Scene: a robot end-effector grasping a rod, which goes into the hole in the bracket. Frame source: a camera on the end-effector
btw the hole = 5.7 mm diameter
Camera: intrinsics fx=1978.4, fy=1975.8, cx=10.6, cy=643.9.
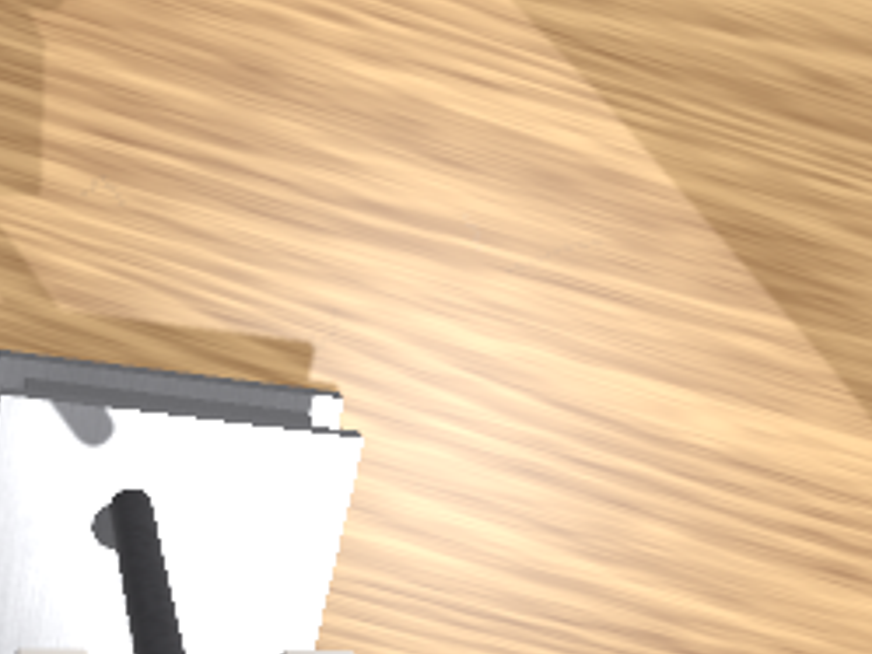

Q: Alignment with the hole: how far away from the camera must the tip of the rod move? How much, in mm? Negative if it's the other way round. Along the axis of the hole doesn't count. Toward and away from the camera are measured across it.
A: 6.7

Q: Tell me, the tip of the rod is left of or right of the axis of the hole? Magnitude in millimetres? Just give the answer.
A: 1.7 mm right

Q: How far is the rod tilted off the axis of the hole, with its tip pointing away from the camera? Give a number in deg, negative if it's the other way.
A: 0

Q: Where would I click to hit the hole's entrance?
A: (117, 526)

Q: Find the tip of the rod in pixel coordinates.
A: (130, 507)

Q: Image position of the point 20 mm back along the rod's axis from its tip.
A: (148, 595)

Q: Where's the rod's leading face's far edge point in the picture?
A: (134, 527)

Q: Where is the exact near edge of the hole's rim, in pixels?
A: (113, 502)

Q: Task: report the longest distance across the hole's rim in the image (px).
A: 53

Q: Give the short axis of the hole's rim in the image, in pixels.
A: 48

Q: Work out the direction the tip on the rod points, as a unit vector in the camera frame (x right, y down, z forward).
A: [-0.03, -0.46, 0.89]

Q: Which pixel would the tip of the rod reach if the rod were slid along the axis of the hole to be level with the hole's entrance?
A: (122, 466)
